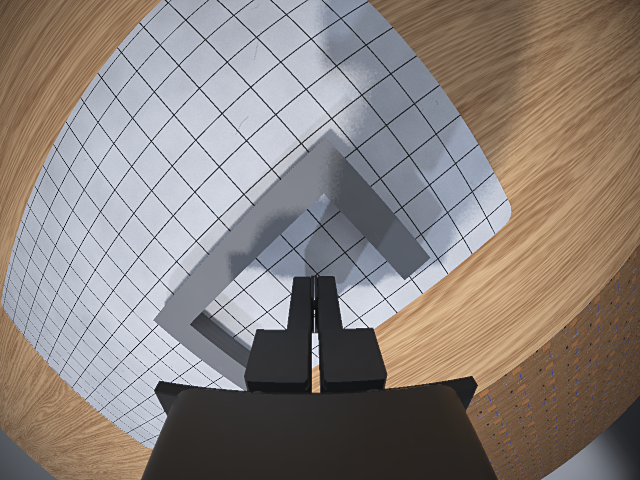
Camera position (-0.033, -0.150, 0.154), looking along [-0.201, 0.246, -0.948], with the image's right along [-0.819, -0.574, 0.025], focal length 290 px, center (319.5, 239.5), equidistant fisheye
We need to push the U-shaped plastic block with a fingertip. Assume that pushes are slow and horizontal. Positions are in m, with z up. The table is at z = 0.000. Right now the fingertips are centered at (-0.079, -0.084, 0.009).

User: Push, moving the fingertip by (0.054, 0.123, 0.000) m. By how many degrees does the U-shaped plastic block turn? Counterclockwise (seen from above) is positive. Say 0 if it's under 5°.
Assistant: -15

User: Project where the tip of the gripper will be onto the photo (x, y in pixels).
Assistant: (164, 368)

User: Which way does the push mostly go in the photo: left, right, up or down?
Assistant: left

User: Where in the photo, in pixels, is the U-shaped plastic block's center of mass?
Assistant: (262, 273)

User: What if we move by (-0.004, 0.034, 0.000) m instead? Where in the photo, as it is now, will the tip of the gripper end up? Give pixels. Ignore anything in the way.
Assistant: (288, 334)

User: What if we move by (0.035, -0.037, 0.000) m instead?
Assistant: (299, 206)
